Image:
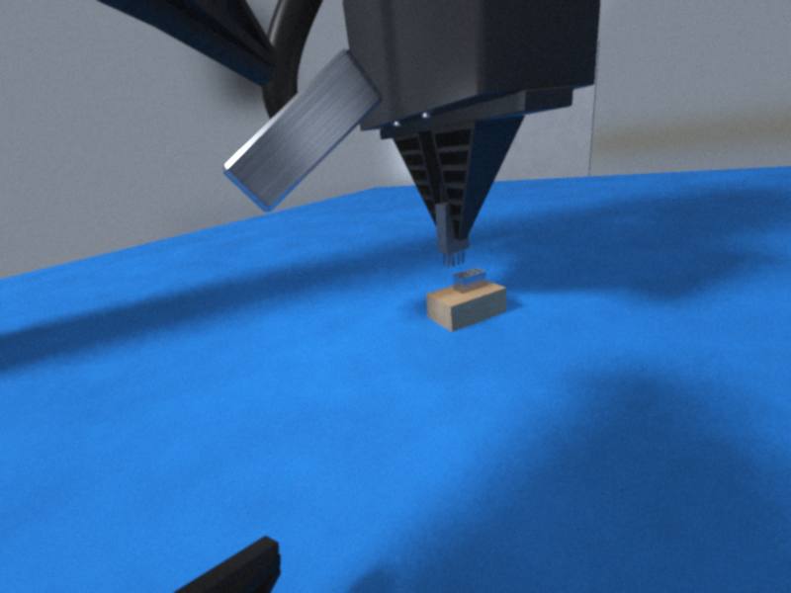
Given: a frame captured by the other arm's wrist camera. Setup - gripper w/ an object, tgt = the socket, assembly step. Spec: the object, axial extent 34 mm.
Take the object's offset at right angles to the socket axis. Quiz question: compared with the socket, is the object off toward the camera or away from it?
Away from it
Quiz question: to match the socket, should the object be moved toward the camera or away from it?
Toward it
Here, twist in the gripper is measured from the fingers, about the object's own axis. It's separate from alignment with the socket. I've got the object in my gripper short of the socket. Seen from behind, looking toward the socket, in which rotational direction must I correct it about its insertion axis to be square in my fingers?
Clockwise
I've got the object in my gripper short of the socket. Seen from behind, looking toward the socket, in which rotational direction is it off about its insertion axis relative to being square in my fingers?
Counter-clockwise
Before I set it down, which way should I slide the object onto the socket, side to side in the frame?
Right
